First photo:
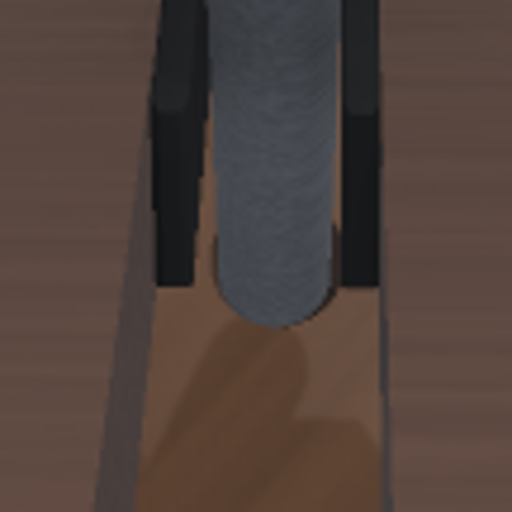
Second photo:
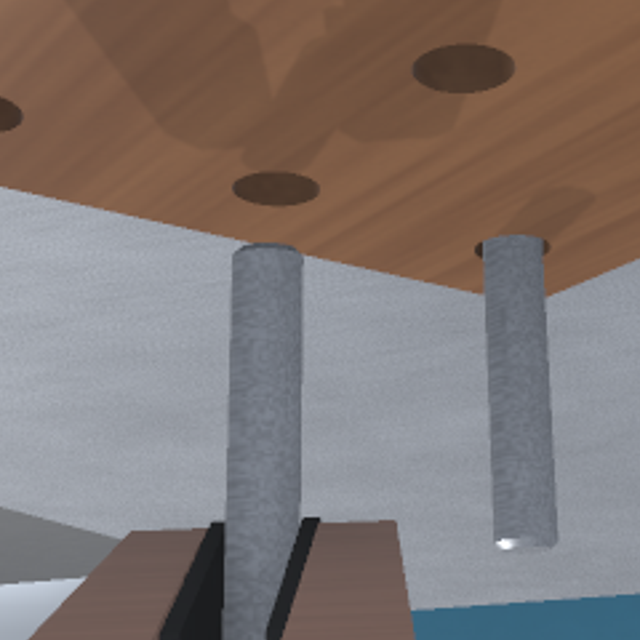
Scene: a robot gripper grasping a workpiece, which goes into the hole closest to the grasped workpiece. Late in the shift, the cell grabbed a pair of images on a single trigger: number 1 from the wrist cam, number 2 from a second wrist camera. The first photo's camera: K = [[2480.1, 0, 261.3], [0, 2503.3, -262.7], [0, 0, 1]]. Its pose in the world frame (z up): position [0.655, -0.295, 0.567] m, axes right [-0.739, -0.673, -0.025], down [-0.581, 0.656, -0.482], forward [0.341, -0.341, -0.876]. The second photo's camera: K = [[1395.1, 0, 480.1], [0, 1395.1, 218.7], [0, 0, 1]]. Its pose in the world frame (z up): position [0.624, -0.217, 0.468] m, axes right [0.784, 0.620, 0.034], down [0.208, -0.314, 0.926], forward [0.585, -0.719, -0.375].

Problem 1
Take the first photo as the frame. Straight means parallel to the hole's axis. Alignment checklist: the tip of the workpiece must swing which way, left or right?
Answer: right

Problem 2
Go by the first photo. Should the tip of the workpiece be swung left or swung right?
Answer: It should be swung right.

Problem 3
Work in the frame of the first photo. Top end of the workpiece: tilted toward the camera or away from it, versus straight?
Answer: Away

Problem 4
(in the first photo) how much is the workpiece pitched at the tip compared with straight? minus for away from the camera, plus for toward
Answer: +7°

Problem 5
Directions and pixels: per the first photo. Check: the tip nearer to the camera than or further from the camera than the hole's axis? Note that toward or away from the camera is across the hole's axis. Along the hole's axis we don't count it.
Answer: Nearer

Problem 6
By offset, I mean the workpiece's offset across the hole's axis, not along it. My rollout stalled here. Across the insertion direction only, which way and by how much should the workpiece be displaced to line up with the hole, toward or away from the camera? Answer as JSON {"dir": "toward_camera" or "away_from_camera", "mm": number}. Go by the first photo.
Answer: {"dir": "away_from_camera", "mm": 3.5}
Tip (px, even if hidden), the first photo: (274,278)
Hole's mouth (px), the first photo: (277,259)
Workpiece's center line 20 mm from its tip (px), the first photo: (274,124)
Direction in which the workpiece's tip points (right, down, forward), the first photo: [0.00, 0.59, 0.81]
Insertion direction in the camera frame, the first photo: [0.03, 0.48, 0.88]
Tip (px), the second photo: (268,249)
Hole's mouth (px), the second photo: (276,189)
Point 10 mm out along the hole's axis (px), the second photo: (274,284)
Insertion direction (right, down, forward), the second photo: [-0.03, -0.93, 0.37]
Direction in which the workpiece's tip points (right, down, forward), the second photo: [-0.02, -0.97, 0.26]
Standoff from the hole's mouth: 7.7 mm
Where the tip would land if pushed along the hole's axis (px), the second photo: (269,175)
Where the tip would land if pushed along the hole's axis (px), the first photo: (276,314)

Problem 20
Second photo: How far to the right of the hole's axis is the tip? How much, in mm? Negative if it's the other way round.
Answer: -0.7
